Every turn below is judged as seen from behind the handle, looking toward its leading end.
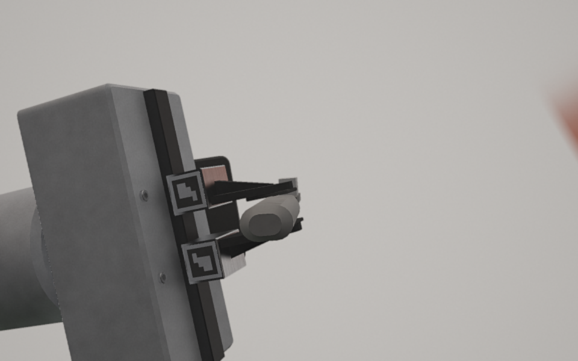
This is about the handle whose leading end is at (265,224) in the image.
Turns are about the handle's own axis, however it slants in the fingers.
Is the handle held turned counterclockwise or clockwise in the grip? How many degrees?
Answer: counterclockwise, 8°
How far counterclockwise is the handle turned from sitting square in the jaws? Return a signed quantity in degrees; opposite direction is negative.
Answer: 8
